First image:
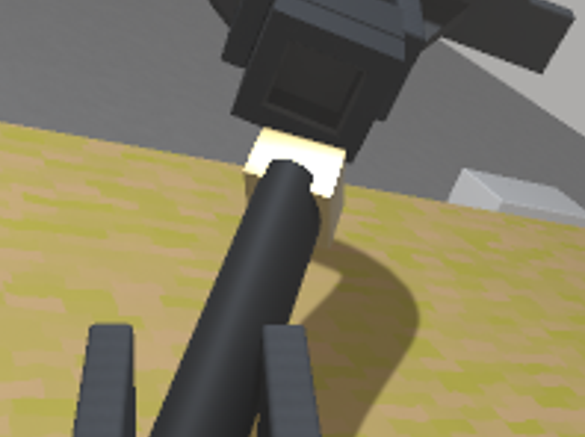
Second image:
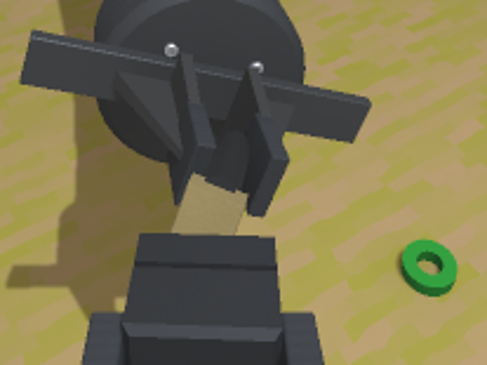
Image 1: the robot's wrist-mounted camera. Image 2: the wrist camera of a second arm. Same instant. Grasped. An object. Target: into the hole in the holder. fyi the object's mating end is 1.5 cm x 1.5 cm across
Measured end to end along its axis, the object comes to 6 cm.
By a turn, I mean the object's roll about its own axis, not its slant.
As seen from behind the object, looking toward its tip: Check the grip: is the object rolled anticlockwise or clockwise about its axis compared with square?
Anticlockwise
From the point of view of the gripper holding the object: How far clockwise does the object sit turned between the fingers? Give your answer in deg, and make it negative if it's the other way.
-6
